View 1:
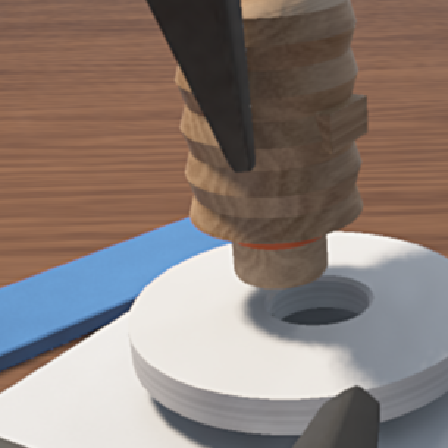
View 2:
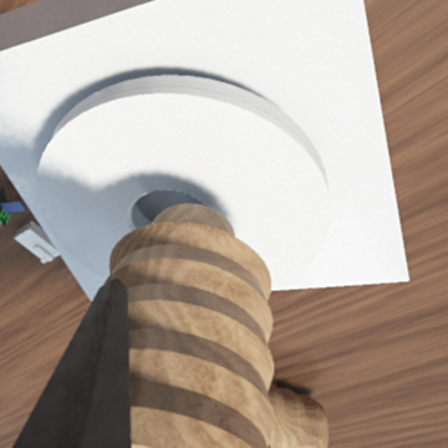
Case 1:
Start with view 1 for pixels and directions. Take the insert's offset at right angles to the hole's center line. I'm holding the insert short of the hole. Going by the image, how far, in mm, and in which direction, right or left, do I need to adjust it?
7.4 mm, right
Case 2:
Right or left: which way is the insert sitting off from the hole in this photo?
left
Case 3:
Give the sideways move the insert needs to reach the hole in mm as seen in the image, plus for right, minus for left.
+7.4 mm
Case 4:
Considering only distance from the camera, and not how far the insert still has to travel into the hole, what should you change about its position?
Move it closer to the camera
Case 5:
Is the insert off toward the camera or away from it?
away
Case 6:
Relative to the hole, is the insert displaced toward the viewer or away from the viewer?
Away from the viewer
